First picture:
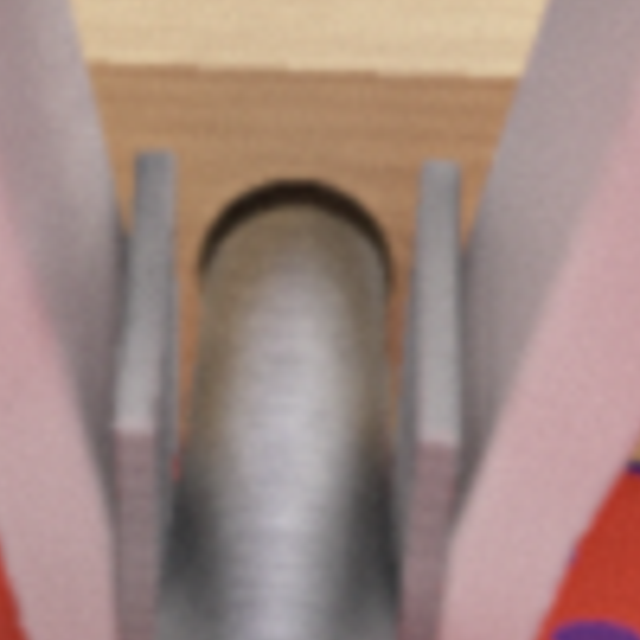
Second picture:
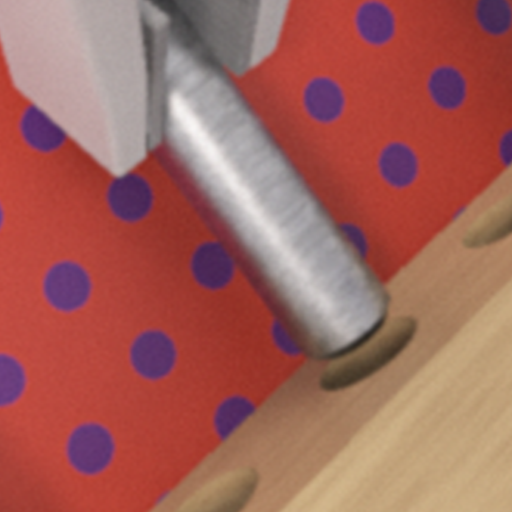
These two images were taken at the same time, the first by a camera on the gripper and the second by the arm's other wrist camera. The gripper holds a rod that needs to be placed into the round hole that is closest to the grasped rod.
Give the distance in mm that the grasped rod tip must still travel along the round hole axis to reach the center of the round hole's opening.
3.1 mm
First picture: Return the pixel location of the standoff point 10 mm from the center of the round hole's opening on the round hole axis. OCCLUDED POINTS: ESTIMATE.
(292, 318)
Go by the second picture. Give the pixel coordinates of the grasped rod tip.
(354, 336)
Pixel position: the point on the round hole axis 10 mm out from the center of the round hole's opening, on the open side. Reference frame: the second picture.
(325, 295)
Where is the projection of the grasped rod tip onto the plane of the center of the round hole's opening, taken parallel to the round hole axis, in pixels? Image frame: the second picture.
(367, 353)
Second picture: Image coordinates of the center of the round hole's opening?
(367, 353)
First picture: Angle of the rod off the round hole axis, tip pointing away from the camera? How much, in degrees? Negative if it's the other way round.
-0.2
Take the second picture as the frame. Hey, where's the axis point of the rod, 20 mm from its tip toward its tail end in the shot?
(268, 219)
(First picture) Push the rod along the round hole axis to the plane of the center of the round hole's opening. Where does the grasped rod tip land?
(296, 275)
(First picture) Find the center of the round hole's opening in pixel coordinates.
(294, 275)
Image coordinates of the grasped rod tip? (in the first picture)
(295, 288)
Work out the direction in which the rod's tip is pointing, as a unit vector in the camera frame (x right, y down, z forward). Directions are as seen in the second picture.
[0.60, 0.79, 0.12]
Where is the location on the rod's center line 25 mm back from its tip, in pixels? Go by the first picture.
(289, 406)
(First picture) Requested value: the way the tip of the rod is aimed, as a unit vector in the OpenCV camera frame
[0.05, -0.51, 0.86]
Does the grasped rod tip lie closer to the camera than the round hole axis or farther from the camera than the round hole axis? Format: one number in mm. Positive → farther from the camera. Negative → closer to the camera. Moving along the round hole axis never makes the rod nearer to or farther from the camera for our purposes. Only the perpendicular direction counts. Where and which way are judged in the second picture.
-0.1
